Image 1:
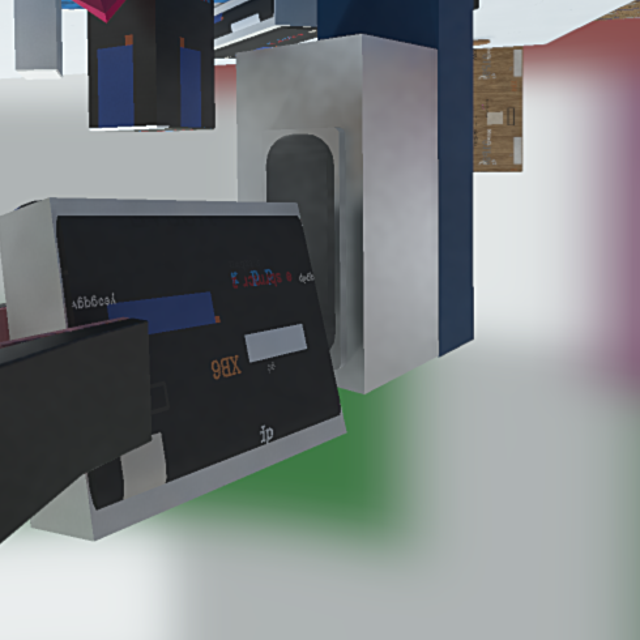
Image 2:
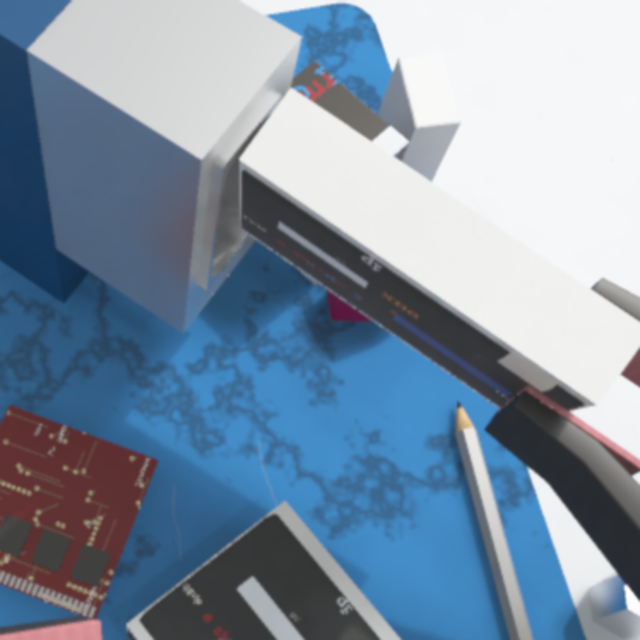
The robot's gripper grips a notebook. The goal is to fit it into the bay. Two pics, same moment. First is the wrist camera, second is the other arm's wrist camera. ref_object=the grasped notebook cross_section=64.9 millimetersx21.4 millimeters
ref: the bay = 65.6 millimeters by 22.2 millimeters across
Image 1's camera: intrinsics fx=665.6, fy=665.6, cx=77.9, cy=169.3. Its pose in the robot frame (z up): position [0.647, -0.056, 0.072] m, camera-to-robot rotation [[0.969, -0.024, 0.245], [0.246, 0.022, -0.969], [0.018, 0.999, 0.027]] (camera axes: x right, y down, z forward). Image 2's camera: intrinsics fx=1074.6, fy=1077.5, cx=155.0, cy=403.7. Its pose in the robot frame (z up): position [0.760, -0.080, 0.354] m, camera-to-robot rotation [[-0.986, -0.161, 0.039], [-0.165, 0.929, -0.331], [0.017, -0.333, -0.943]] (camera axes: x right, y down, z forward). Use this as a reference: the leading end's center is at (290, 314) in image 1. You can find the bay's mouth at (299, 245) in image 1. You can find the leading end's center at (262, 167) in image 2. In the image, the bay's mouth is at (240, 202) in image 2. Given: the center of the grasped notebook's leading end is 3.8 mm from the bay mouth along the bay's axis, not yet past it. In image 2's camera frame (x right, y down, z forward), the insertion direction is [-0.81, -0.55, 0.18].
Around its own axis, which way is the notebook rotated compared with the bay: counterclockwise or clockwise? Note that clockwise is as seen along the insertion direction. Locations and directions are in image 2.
Counterclockwise

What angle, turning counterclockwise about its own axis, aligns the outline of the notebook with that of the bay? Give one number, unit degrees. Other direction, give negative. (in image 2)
-16

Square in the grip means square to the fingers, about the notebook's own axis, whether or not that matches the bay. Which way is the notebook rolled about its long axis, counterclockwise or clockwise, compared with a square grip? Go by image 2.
Counterclockwise

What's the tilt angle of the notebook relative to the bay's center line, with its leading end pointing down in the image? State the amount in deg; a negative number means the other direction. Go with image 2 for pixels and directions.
-2

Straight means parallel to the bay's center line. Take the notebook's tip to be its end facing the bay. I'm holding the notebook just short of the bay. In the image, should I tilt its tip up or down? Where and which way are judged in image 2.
Down

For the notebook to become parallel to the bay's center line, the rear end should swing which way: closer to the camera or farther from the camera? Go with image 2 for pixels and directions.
Closer

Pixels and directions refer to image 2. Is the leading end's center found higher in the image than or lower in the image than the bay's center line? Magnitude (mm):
Higher, 10.4 mm

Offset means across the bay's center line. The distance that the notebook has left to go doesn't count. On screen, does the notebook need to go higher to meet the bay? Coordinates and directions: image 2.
No

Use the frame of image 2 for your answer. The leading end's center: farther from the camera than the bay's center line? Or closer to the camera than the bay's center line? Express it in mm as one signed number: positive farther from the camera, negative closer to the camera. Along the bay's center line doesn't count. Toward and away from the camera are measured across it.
-17.2

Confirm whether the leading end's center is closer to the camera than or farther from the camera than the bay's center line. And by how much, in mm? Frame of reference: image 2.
Closer, 17.2 mm
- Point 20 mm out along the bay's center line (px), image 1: (259, 253)
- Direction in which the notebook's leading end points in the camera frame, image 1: [0.76, 0.04, 0.65]
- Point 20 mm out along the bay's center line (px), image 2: (303, 241)
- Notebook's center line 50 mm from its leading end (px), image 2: (429, 281)
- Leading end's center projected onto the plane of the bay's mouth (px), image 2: (249, 159)
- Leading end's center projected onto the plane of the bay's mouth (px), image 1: (297, 312)
